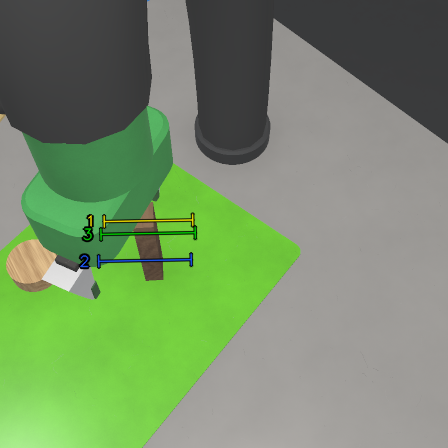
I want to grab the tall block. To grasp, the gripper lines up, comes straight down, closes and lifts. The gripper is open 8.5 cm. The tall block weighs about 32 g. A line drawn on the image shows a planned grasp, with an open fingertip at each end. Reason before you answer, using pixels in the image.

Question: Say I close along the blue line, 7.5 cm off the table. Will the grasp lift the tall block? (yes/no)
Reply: Open fingertips: (98, 261) and (191, 259)
Way in: clear.
Between the pads: nothing. They close 0.9 cm to the side of it.
Answer: no
